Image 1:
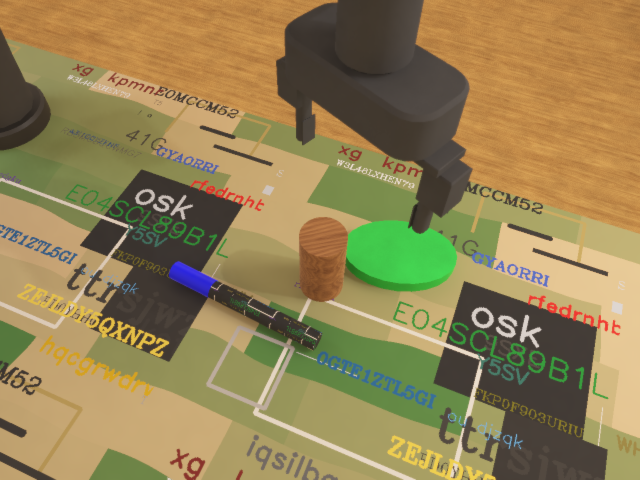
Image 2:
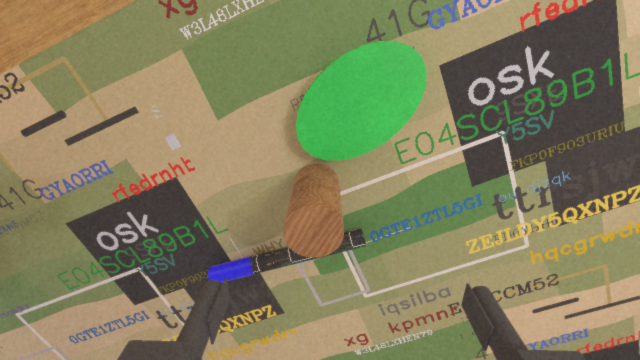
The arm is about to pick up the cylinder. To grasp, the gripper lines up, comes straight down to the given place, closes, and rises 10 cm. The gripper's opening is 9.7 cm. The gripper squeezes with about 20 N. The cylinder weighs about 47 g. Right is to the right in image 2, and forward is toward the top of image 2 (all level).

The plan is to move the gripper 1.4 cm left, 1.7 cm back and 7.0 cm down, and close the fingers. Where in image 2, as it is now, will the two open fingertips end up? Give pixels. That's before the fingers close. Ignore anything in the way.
[239, 231] and [393, 235]

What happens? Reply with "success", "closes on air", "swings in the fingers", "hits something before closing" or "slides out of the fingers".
success

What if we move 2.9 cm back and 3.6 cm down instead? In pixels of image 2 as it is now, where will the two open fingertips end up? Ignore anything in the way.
[252, 283] and [429, 287]

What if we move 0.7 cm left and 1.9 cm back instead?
[216, 322] and [439, 327]

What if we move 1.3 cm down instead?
[236, 268] and [452, 273]

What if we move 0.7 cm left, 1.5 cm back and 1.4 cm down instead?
[224, 292] and [430, 297]

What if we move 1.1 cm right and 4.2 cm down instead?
[269, 233] and [453, 237]

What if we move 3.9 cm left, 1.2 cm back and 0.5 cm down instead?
[147, 300] and [365, 305]
